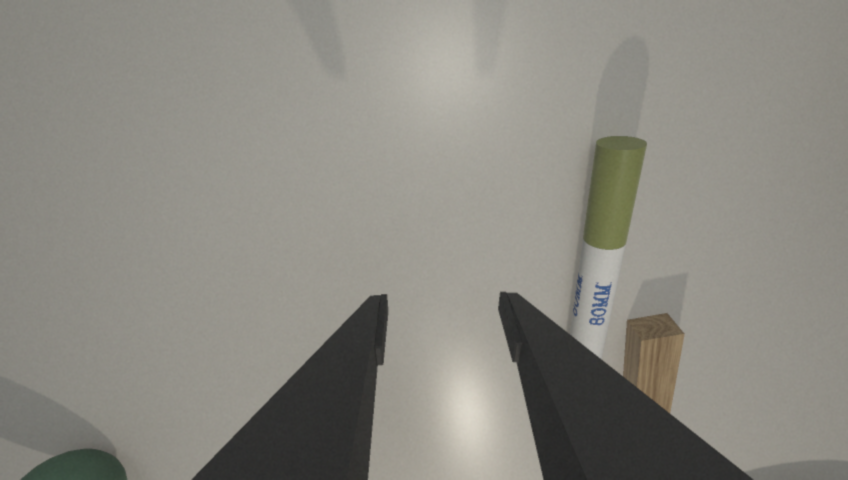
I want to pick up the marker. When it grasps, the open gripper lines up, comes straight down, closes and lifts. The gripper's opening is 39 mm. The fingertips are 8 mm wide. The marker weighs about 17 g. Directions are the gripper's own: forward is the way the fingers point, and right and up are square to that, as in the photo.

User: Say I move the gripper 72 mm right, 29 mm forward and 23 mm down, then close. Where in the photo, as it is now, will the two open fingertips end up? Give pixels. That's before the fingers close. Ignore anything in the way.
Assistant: [555, 296] and [641, 294]

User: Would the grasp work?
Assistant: Yes

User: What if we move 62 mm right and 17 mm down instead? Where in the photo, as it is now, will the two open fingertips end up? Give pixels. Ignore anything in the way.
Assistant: [556, 333] and [659, 331]

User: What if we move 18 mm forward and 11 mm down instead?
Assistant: [392, 293] and [487, 291]

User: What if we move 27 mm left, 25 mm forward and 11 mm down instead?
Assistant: [330, 285] and [421, 283]

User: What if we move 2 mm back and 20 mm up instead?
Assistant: [383, 257] and [505, 255]

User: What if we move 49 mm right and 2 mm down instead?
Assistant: [526, 303] and [636, 301]

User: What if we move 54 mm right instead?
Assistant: [540, 299] and [650, 296]

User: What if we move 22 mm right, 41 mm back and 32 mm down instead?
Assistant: [458, 471] and [587, 468]

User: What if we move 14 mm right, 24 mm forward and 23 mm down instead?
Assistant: [426, 306] and [514, 304]
